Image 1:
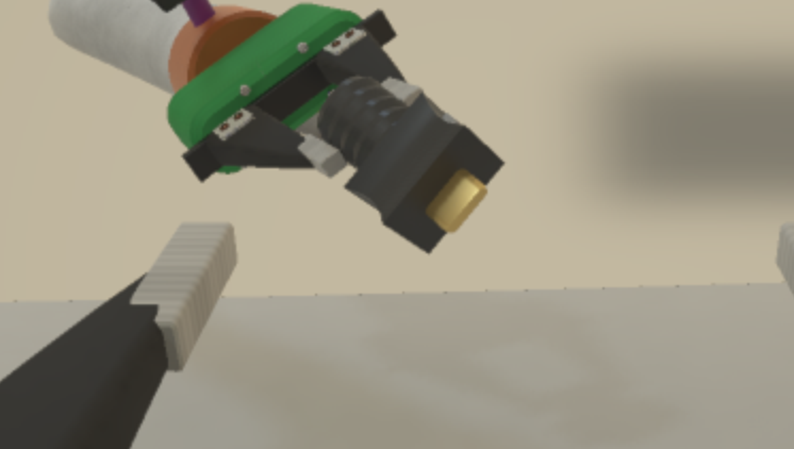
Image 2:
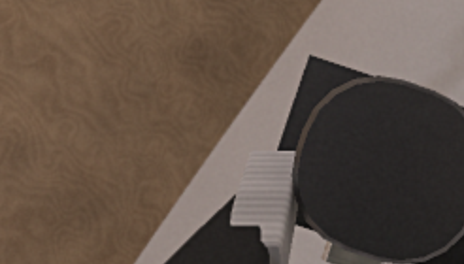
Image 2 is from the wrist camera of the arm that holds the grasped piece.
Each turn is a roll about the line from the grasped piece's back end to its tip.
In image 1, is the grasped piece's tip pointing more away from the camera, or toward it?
Toward
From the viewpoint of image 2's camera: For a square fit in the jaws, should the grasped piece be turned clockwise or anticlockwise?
Anticlockwise
